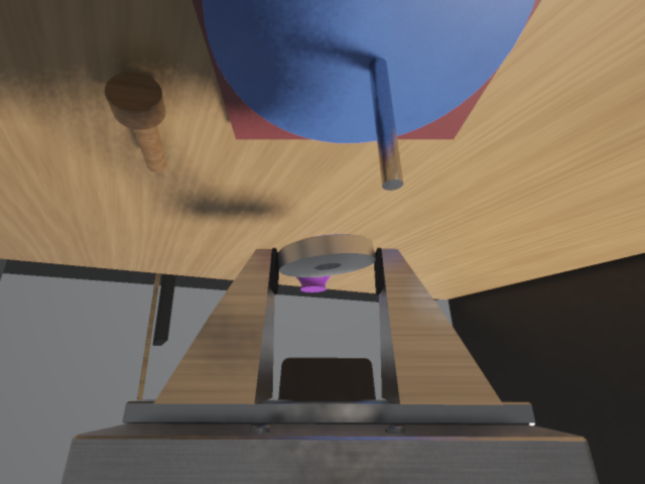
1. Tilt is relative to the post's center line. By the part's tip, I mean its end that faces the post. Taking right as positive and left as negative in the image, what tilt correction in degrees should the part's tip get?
4°
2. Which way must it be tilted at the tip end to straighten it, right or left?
right
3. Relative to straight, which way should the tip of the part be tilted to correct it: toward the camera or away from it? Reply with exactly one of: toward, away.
away
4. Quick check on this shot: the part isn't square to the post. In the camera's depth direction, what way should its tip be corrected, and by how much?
Away from the camera, 4°
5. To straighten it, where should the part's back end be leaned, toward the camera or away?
It should be leaned toward the camera.
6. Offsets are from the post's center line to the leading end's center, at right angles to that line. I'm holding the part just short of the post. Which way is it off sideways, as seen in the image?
Left.
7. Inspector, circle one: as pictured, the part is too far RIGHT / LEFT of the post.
Left
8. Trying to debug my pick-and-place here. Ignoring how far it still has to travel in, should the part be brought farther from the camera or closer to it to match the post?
Closer
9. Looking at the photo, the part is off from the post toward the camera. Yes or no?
No
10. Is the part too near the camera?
No
